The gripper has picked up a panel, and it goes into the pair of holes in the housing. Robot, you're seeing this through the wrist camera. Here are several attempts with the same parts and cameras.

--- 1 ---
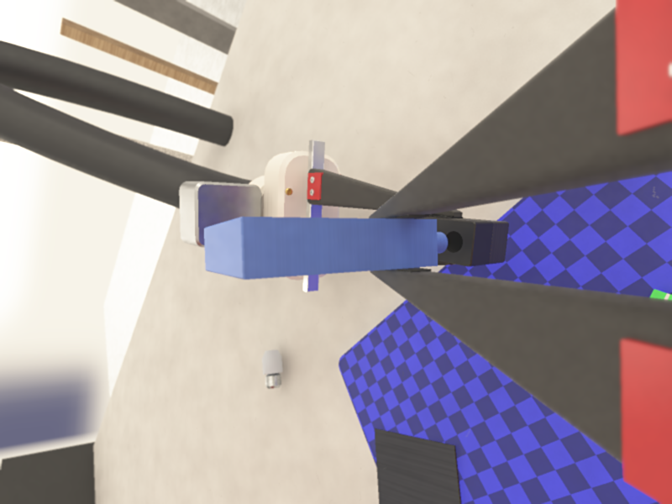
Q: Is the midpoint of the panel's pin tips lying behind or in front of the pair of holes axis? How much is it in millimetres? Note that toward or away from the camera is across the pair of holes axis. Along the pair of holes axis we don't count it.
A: behind, 0.2 mm
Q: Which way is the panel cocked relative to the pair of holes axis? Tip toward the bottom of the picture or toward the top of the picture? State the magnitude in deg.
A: down, 1°
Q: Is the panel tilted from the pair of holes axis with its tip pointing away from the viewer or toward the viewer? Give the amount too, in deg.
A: toward, 7°
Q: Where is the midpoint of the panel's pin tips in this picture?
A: (413, 243)
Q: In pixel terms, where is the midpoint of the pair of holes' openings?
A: (423, 237)
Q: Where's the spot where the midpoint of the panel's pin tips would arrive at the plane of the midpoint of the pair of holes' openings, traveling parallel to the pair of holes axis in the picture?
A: (422, 242)

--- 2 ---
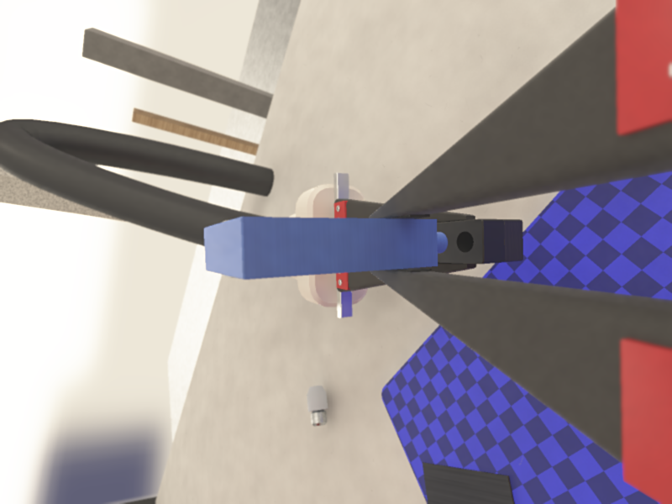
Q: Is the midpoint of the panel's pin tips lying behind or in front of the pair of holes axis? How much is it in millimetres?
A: 0.0 mm
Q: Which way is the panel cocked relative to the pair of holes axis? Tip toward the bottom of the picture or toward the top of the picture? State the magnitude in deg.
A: 0°
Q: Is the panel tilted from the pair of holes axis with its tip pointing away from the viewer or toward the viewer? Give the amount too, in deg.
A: 0°
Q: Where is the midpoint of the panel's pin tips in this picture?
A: (413, 243)
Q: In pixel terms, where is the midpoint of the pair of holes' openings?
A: (437, 242)
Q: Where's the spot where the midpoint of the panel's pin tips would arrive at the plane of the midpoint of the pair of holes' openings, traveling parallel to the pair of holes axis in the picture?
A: (437, 242)

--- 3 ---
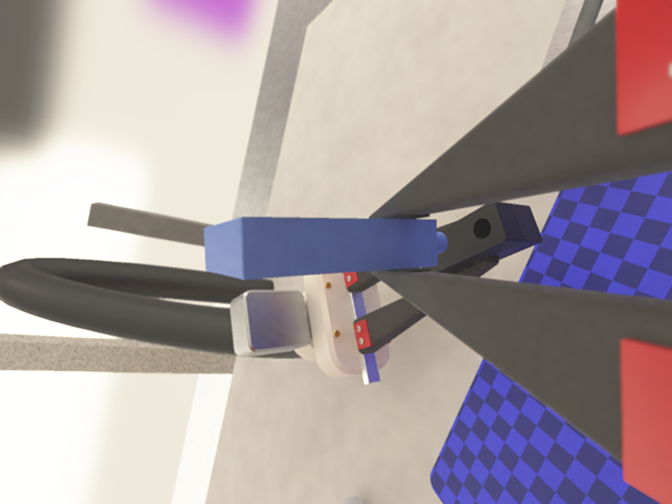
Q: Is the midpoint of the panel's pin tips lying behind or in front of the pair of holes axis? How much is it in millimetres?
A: behind, 2.6 mm
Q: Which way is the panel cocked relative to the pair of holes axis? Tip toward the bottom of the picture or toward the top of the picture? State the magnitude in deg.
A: up, 3°
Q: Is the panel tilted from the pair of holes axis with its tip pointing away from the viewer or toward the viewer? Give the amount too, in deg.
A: toward, 1°
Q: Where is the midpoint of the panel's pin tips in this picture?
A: (413, 243)
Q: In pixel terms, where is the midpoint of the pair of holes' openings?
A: (454, 242)
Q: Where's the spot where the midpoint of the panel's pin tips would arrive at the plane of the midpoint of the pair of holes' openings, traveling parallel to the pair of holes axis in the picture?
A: (449, 244)

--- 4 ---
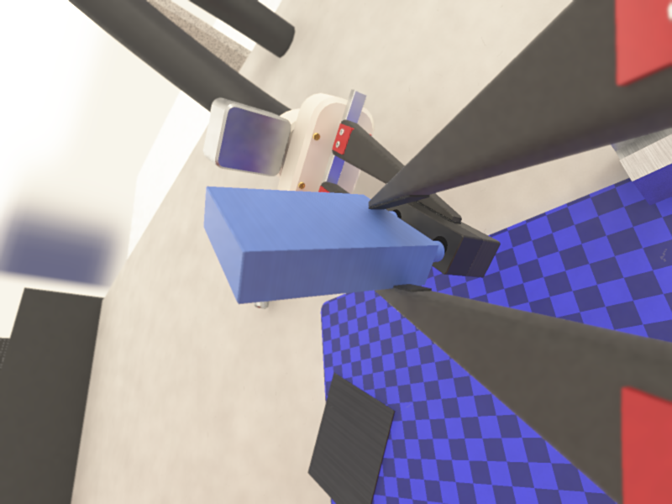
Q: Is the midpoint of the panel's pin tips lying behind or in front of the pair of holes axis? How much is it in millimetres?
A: in front, 4.4 mm
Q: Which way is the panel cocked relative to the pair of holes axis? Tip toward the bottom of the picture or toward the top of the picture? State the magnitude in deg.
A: up, 8°
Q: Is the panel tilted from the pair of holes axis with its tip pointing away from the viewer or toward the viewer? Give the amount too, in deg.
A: toward, 3°
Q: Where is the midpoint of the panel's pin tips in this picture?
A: (413, 234)
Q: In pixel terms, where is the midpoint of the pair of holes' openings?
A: (415, 231)
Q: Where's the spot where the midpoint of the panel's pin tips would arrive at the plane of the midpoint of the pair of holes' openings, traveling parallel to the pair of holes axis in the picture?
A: (422, 236)

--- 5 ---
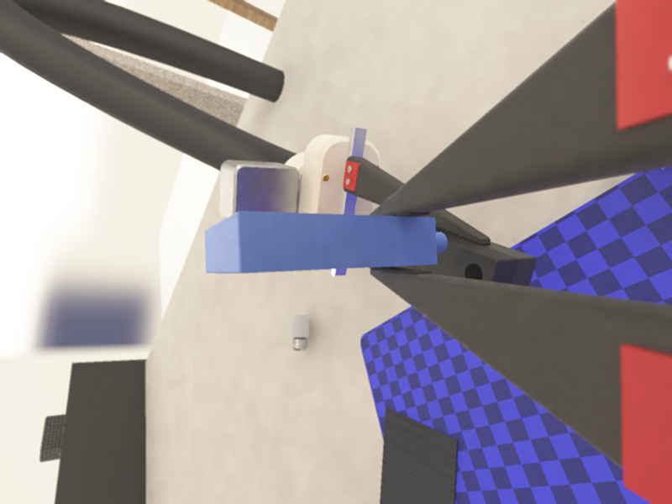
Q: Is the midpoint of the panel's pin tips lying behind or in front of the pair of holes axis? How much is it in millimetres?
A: behind, 4.2 mm
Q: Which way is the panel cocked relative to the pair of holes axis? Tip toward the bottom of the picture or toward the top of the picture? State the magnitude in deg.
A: down, 1°
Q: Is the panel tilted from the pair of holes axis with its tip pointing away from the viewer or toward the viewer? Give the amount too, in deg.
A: toward, 1°
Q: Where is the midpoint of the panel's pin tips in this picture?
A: (414, 245)
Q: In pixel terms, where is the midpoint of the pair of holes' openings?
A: (445, 261)
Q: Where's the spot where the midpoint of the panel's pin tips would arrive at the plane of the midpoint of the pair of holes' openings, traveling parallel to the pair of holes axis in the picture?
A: (436, 244)

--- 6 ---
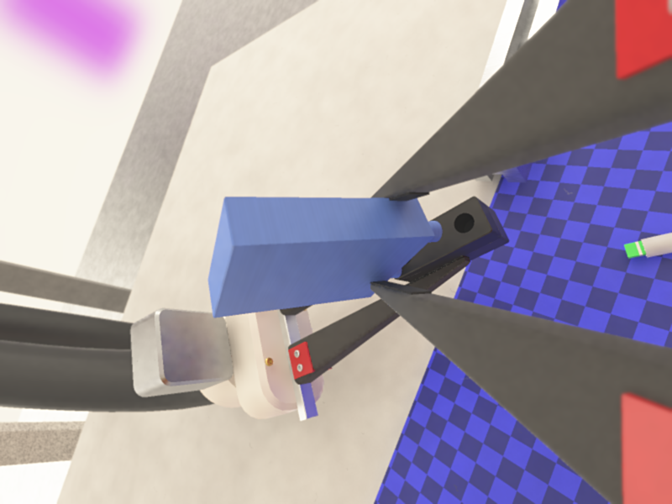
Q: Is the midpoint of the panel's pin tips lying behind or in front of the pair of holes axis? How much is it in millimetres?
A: behind, 0.2 mm
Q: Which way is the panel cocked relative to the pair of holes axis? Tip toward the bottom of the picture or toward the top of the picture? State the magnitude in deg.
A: up, 18°
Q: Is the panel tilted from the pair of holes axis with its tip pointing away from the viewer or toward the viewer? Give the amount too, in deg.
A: toward, 19°
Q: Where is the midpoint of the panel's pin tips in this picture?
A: (415, 251)
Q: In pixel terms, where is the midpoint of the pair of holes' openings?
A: (432, 240)
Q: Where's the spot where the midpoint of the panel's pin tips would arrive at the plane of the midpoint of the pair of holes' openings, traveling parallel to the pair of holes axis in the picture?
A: (426, 255)

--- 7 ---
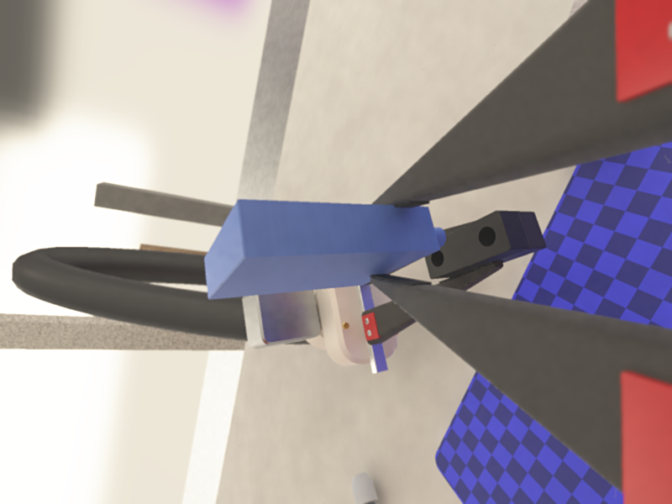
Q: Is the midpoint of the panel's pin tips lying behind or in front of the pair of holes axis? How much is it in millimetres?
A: 0.0 mm
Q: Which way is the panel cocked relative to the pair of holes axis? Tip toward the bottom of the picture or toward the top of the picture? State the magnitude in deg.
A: 0°
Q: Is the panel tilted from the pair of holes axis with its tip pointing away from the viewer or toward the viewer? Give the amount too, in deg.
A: 0°
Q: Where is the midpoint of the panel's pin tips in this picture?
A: (414, 250)
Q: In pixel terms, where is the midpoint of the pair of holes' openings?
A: (460, 248)
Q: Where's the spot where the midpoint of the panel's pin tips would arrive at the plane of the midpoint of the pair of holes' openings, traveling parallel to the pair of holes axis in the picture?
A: (460, 248)
